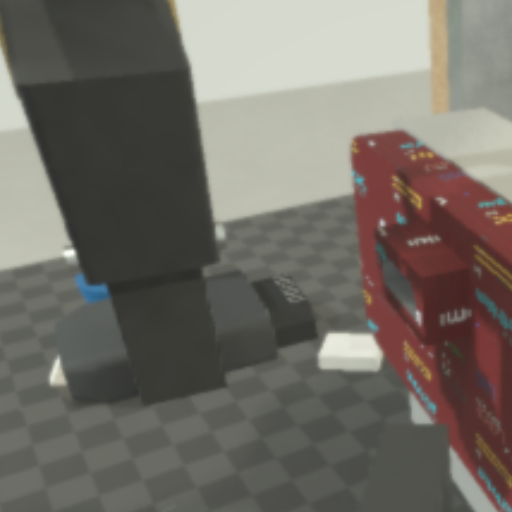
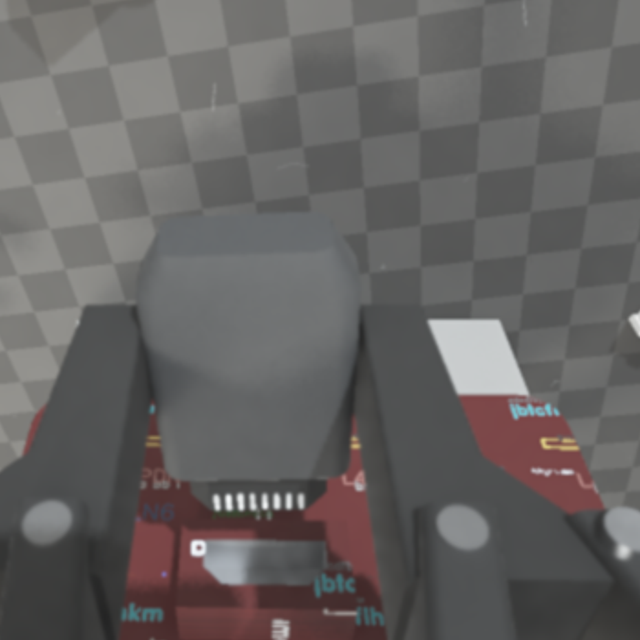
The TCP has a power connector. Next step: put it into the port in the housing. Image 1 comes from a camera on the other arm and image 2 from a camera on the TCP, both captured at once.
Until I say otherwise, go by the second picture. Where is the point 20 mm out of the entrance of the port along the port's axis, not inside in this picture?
[266, 495]

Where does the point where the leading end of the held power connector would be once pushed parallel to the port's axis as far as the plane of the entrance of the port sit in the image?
[258, 569]

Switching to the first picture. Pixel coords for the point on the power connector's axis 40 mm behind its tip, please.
[111, 348]

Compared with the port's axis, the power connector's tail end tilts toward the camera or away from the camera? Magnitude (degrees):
Toward, 1 degree

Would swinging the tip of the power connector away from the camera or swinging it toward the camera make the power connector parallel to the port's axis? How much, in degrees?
Toward, 1 degree

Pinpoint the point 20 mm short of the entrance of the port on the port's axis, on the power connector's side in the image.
[315, 302]

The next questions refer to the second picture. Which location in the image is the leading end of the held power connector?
[259, 489]

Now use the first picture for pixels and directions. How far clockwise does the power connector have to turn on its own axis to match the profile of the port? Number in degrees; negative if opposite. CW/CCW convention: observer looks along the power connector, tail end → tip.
0

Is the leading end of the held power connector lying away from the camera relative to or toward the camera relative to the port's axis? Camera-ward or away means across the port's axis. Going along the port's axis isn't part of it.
Toward

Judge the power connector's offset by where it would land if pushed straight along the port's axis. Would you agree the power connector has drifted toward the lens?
Yes

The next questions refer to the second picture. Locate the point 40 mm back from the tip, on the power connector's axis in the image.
[248, 293]

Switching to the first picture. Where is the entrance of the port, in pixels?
[398, 285]

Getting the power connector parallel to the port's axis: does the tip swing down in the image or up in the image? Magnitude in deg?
Down, 2 degrees

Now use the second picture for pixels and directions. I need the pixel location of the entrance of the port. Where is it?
[265, 561]

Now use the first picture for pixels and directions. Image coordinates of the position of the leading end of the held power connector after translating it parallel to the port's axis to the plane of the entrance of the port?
[400, 281]

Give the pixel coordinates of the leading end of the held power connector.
[301, 302]

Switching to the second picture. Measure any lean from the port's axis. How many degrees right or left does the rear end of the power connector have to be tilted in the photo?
2° right.

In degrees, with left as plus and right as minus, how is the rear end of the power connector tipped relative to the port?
+2°
